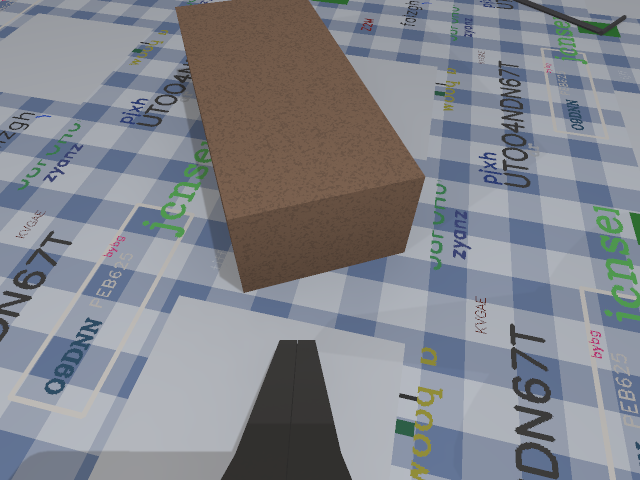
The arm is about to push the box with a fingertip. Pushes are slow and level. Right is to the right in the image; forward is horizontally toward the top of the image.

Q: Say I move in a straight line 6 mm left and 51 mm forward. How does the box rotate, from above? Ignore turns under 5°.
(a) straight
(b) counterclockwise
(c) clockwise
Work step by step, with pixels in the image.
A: The push goes from (297, 348) to (285, 216).
In the image, it goes mostly up.
The center of mass is at (278, 117). Projected to the push's height, it's at (279, 141).
The push's line passes through the center of mass.
Pushing up, through the center of mass, slides it with almost no turn.
Answer: a
